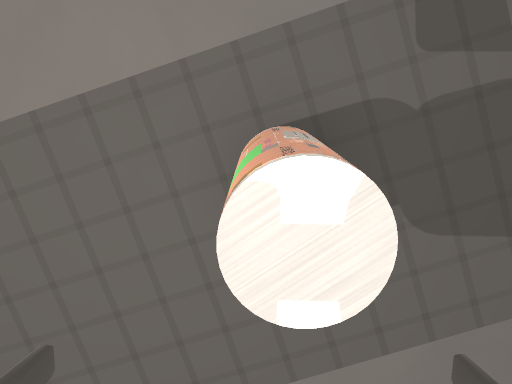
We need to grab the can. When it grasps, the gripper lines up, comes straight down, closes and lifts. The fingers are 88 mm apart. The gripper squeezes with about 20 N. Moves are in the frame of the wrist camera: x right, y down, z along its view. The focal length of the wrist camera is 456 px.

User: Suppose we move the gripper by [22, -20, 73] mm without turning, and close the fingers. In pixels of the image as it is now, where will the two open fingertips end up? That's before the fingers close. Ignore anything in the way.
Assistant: [196, 236] and [426, 241]

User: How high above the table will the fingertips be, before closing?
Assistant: 94 mm

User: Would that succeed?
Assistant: Yes.

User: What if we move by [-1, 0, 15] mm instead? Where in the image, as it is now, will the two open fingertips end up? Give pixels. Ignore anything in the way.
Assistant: [78, 336] and [423, 344]

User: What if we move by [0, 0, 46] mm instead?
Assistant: [117, 306] and [390, 312]
